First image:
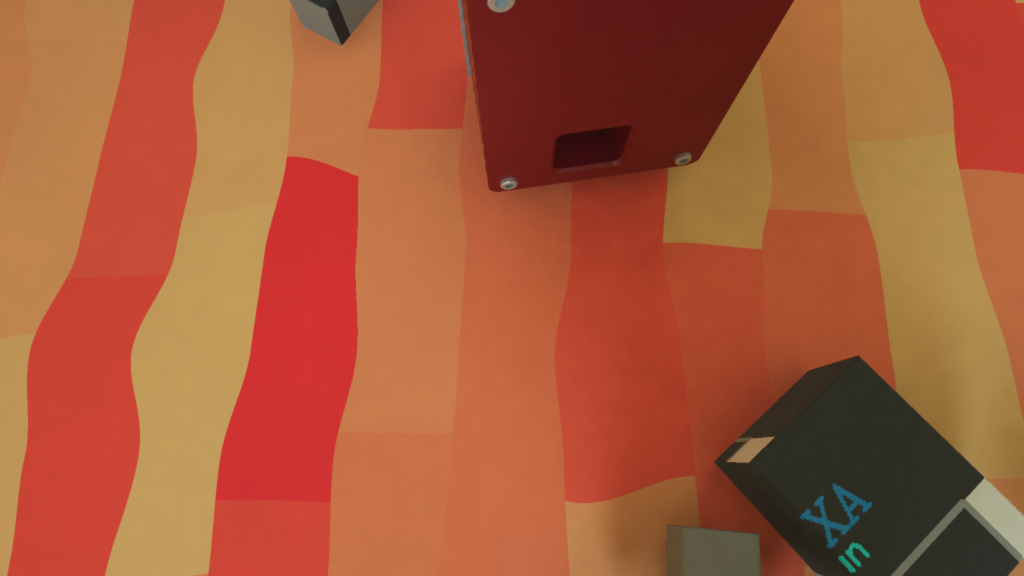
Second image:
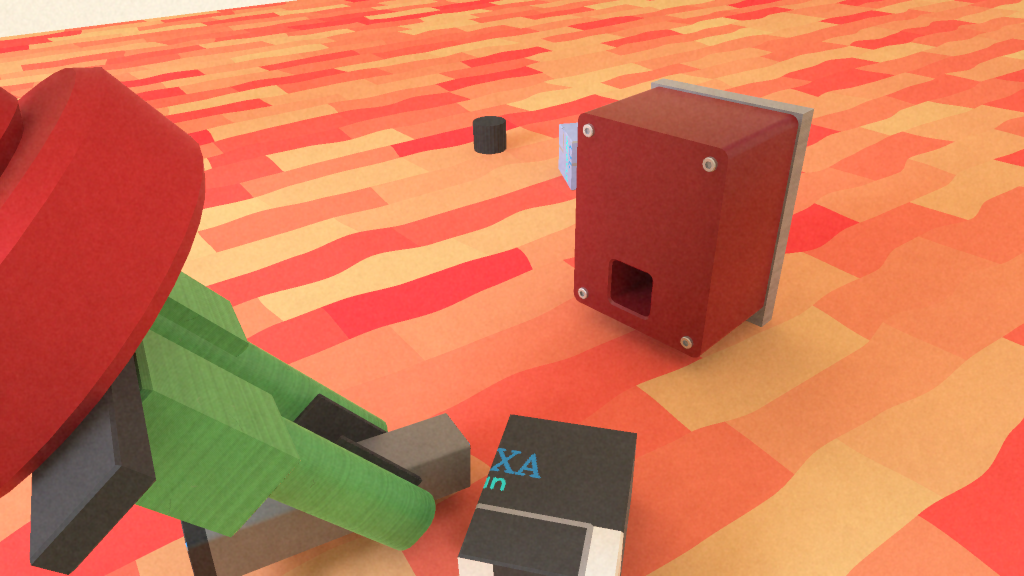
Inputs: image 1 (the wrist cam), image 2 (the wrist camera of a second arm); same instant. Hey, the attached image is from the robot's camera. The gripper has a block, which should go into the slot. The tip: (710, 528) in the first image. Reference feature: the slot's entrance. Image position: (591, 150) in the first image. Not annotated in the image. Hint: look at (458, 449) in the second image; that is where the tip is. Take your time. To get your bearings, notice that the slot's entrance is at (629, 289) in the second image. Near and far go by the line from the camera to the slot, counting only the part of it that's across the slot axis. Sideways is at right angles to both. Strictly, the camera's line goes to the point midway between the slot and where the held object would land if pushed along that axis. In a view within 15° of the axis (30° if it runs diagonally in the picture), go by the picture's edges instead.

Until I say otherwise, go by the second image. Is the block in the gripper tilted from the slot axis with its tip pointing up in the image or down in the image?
down
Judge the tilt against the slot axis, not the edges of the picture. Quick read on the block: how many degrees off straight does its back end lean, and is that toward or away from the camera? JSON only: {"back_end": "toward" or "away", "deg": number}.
{"back_end": "away", "deg": 6.3}
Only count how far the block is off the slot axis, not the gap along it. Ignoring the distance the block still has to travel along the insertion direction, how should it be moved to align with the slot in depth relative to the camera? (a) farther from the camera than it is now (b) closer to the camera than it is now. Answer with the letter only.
a
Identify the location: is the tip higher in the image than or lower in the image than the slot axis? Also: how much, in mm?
lower, 14 mm
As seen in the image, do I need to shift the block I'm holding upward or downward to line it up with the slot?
upward
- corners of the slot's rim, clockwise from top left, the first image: (557, 137), (633, 126), (620, 163), (553, 172)
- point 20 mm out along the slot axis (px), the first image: (606, 224)
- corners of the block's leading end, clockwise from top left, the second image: (445, 410), (471, 444), (471, 488), (446, 453)
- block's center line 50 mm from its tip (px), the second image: (281, 512)
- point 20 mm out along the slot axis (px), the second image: (593, 310)
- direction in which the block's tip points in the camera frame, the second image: [0.87, -0.22, 0.44]
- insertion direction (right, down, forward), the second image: [0.72, -0.38, 0.58]
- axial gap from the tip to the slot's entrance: 92 mm
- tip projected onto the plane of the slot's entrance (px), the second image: (651, 319)
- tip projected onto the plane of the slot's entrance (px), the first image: (626, 161)
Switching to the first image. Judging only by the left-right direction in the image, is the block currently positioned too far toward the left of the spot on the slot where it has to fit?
No
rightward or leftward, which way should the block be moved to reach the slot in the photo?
leftward
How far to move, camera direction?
11 mm toward the camera.
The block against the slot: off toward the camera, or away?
away
